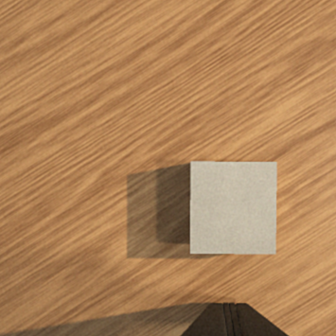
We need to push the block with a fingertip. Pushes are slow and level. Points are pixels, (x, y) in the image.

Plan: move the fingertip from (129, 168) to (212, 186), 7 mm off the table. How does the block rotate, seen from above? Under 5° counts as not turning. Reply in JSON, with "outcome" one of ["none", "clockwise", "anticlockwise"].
{"outcome": "clockwise"}
